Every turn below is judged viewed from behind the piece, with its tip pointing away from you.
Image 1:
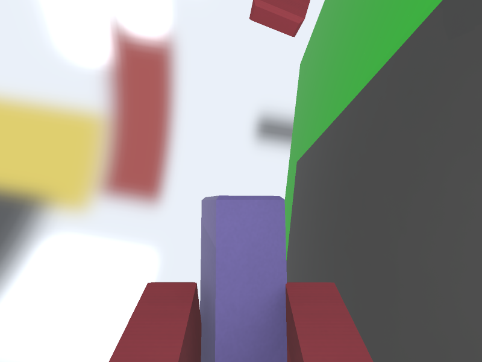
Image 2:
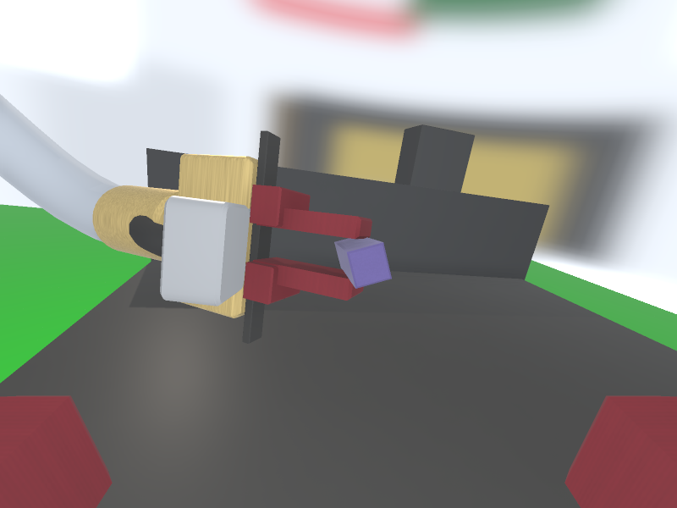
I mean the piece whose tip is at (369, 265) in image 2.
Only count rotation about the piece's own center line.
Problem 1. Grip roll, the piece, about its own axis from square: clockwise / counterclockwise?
Clockwise
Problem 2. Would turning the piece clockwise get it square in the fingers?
No
